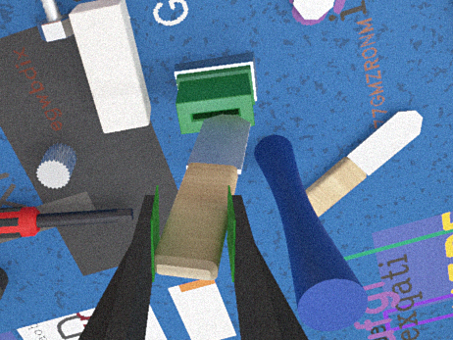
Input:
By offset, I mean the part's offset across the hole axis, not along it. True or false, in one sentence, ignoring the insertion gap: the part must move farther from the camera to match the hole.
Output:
True, it must move farther from the camera.
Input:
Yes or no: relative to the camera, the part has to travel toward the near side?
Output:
No
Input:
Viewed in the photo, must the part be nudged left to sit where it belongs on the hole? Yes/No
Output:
Yes
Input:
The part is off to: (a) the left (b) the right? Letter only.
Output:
b
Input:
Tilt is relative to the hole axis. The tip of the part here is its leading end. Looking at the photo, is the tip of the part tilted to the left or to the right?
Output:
To the right.
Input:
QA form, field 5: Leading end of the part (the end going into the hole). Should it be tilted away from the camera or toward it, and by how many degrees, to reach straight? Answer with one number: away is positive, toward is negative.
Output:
2°
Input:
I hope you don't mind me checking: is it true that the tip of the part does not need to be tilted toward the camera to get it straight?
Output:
Yes
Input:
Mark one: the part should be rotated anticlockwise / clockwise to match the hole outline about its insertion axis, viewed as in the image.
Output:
anticlockwise
